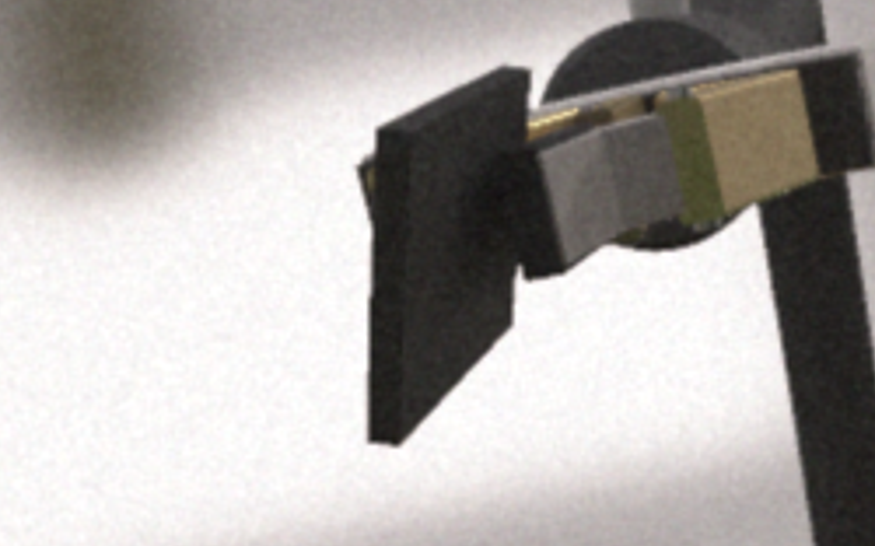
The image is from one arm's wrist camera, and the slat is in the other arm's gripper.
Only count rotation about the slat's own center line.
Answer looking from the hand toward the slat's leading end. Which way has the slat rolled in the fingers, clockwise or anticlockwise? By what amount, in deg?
anticlockwise, 20 degrees
